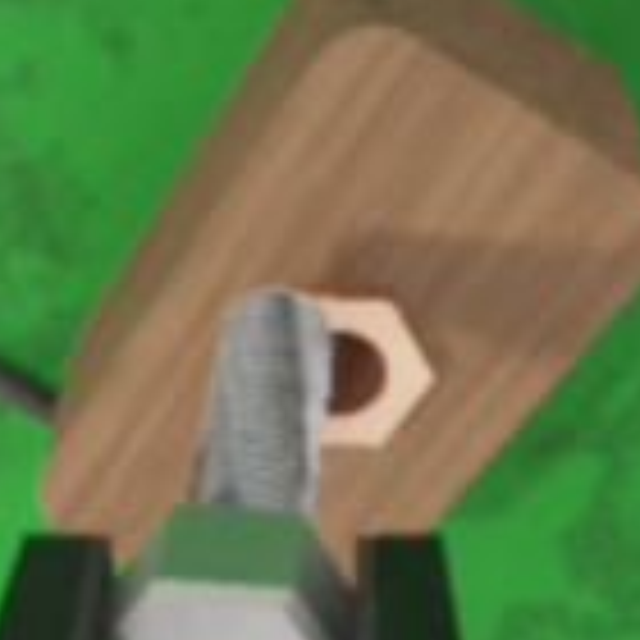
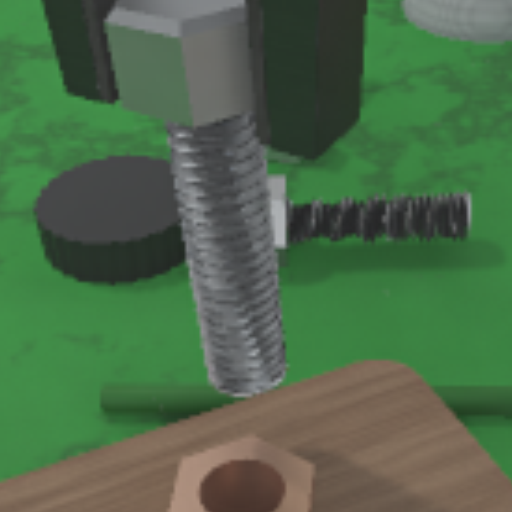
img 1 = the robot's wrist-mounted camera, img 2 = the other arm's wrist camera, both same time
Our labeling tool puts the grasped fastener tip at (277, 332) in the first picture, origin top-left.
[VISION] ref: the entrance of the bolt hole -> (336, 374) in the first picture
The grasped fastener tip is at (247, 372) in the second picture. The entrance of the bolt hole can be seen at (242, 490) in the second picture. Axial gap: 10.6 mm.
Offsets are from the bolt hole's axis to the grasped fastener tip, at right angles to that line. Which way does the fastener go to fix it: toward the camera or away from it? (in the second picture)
Toward the camera, 13.3 mm.

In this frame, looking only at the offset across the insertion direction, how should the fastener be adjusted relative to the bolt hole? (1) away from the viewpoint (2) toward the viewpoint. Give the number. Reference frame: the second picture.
2

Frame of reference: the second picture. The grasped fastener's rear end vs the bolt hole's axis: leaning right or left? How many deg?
2 deg left

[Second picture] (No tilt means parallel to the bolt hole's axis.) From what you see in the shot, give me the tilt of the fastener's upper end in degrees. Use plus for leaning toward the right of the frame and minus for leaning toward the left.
-2°

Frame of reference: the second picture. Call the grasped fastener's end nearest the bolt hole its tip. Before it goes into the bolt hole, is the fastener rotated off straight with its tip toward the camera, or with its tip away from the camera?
It's rotated with its tip toward the camera.

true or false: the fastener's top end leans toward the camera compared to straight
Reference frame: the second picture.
false
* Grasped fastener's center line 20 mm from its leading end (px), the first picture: (260, 438)
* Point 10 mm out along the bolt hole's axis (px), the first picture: (335, 421)
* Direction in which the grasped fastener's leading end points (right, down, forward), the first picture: [0.06, -0.60, 0.80]
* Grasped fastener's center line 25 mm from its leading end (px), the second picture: (227, 222)
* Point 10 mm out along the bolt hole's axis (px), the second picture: (236, 440)
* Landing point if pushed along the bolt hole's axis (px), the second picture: (252, 425)
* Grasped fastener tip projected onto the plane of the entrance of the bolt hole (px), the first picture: (281, 284)

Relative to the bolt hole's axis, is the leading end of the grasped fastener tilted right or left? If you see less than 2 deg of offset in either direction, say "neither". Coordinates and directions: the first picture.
Right

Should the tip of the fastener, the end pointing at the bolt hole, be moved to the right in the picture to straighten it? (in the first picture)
No
